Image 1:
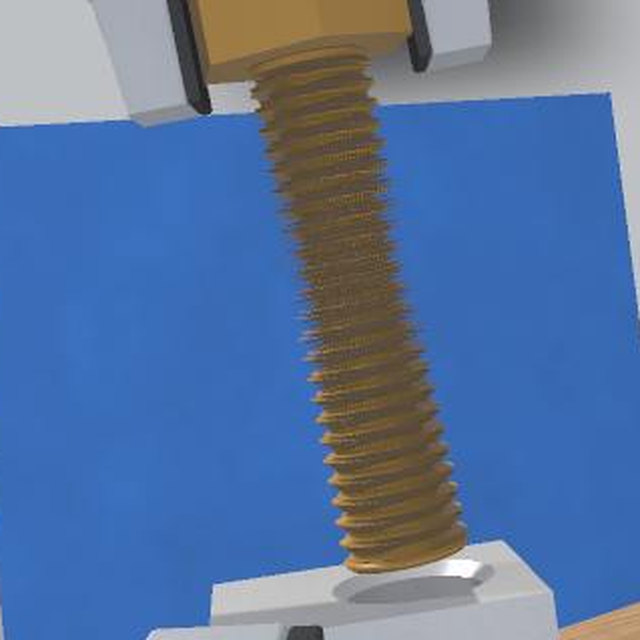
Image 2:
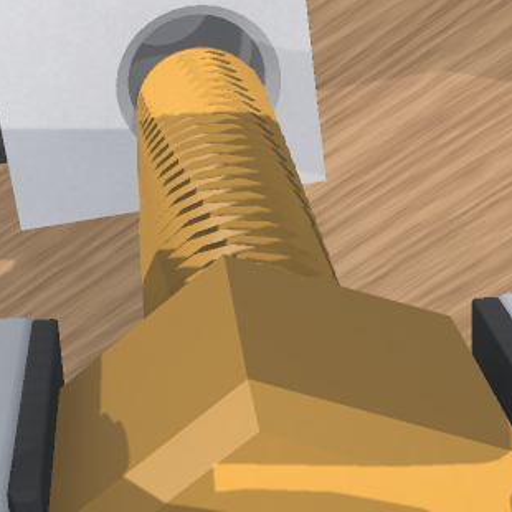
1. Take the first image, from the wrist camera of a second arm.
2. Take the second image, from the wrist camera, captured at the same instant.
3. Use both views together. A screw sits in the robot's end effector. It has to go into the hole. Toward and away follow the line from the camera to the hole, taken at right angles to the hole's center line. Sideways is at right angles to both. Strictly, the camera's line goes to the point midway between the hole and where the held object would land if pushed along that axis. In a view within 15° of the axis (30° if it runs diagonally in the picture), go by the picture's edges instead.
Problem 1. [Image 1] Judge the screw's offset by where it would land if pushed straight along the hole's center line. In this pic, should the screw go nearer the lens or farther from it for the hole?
Farther
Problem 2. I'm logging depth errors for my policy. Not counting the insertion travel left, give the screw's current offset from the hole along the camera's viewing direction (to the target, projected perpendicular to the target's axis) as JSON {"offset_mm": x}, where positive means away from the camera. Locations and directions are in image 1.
{"offset_mm": -1.9}
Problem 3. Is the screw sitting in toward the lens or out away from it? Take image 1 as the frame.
in
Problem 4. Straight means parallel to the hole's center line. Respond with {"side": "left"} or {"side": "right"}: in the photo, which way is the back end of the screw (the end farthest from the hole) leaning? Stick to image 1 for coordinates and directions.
{"side": "left"}
